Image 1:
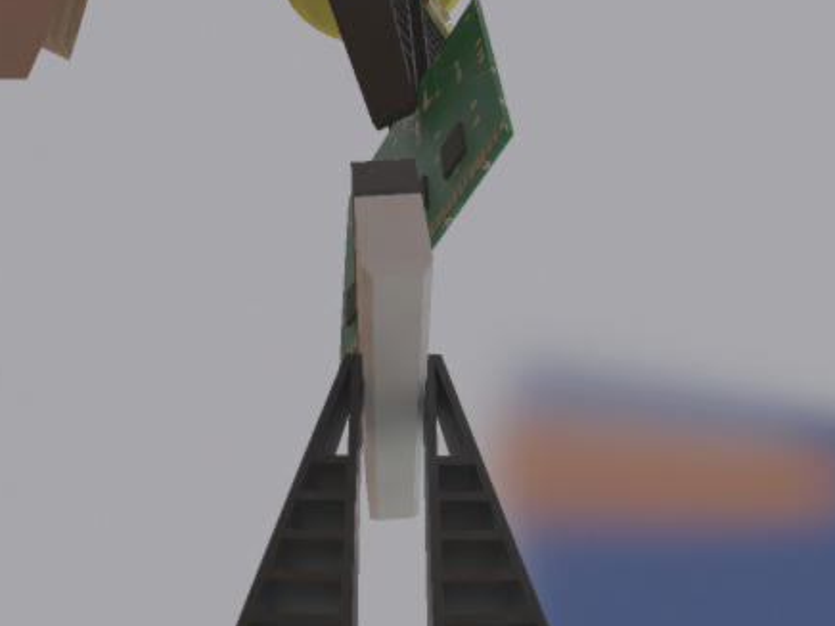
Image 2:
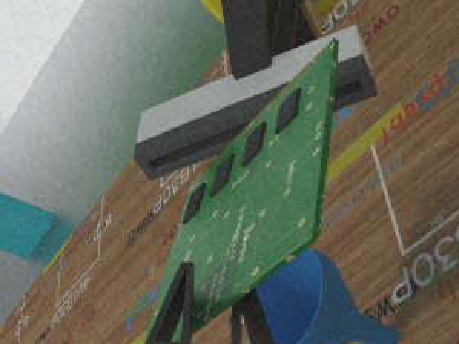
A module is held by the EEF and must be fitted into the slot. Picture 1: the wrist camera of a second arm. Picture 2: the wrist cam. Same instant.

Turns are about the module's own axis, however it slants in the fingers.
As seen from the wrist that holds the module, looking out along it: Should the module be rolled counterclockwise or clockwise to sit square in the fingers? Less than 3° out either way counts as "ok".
Counterclockwise
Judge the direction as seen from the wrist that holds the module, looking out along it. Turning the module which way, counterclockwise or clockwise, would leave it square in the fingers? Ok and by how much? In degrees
32° counterclockwise
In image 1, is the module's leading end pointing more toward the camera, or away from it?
Toward
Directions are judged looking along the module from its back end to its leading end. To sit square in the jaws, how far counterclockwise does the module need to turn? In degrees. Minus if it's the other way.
32
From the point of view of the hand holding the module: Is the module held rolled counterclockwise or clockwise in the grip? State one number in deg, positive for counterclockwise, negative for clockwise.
-32
